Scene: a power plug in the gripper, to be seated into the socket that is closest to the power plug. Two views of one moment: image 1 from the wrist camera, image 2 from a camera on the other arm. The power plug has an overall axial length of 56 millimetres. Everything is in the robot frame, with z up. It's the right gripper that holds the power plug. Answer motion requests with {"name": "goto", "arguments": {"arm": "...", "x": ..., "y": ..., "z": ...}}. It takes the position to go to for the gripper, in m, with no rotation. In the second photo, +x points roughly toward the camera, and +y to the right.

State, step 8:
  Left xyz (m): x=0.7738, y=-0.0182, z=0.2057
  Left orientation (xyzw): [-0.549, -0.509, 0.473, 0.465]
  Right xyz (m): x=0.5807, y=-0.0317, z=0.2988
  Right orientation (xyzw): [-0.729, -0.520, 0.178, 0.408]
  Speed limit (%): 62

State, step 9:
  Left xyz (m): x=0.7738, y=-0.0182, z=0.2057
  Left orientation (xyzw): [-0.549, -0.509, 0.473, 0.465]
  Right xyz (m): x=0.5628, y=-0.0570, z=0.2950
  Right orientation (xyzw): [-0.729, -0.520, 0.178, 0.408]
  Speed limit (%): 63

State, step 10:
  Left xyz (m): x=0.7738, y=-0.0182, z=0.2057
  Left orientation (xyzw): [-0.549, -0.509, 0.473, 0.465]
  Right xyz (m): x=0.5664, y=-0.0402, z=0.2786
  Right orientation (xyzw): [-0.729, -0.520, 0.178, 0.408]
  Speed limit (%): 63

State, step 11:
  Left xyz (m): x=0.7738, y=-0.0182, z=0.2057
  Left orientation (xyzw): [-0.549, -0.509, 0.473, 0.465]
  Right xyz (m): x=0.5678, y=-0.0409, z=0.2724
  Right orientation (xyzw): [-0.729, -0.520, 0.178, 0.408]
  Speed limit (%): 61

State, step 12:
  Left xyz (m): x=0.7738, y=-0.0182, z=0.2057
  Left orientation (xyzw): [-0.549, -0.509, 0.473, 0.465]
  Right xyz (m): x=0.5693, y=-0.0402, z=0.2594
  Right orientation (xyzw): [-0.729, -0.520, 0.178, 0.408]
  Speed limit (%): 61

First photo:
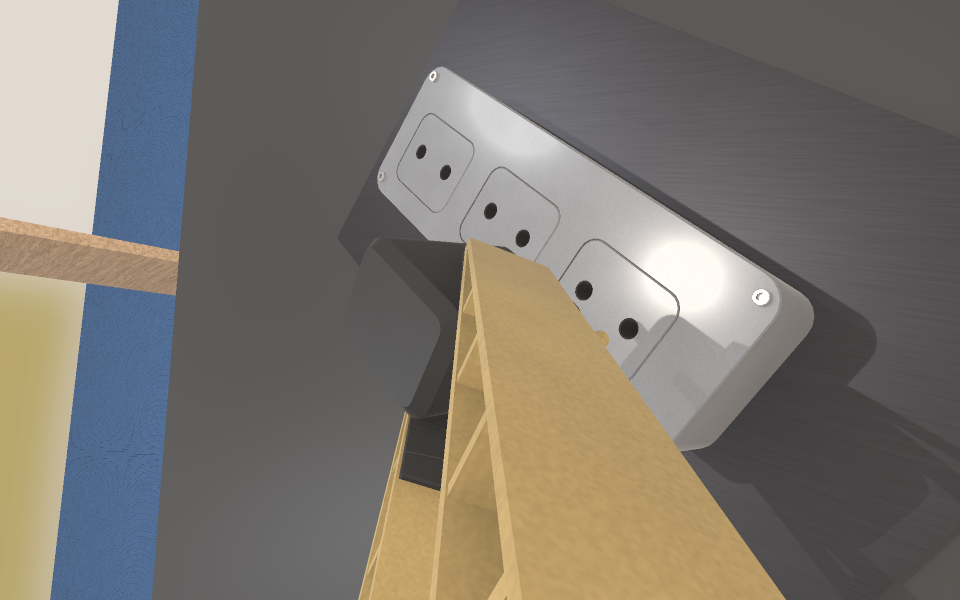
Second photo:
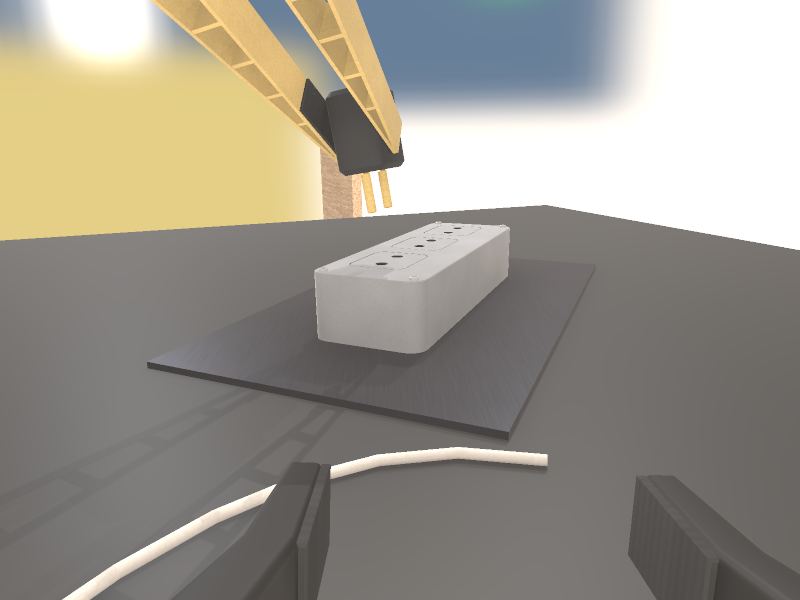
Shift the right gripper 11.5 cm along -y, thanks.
{"name": "goto", "arguments": {"arm": "right", "x": 0.5693, "y": -0.1552, "z": 0.2594}}
